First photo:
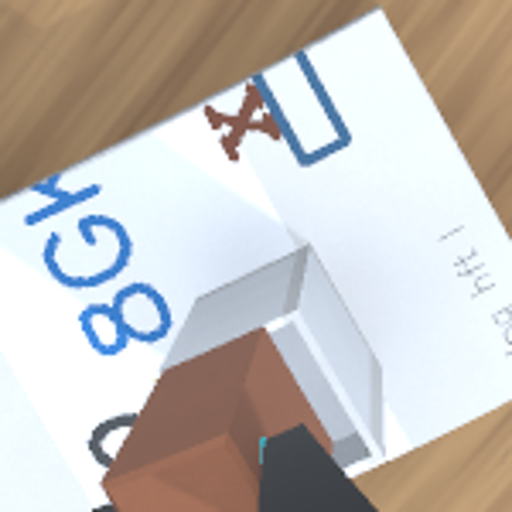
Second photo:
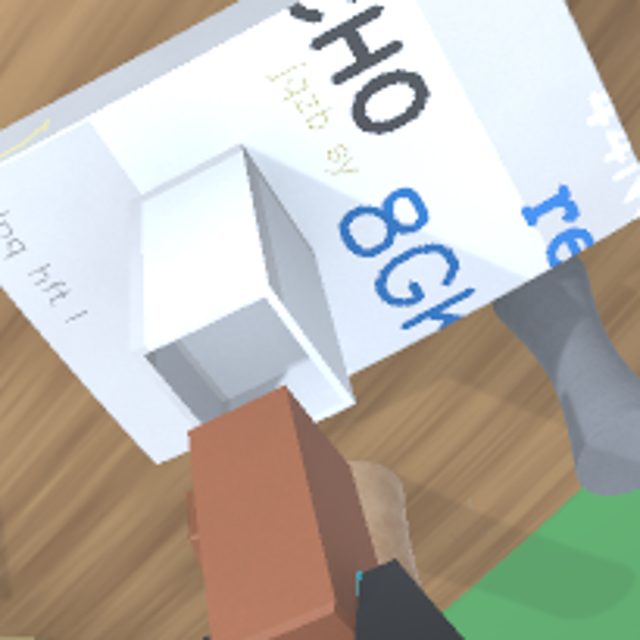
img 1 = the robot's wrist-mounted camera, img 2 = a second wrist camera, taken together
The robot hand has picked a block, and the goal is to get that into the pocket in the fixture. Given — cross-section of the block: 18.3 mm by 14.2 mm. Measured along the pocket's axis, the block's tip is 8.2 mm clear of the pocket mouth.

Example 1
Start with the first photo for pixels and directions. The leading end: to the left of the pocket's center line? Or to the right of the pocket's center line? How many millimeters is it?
Left, 3.2 mm
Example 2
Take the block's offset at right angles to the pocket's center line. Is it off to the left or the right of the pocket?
left
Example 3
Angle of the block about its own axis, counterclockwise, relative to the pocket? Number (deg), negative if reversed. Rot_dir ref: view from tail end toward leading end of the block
0
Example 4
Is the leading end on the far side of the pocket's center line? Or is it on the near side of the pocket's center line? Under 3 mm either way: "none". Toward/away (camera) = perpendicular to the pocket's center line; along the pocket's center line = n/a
Near side
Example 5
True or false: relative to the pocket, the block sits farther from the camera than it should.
False
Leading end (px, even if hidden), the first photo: [248, 405]
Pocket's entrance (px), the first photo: [271, 418]
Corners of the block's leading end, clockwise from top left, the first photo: [171, 371], [262, 330], [325, 438], [235, 477]
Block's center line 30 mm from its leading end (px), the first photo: [216, 505]
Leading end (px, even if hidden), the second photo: [270, 446]
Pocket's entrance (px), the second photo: [246, 380]
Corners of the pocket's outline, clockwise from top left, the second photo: [143, 355], [264, 296], [343, 401], [229, 455]
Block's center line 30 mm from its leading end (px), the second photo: [306, 621]
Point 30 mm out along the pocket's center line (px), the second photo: [272, 545]
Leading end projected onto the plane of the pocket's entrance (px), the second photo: [263, 406]
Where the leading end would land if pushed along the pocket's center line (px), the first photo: [254, 384]
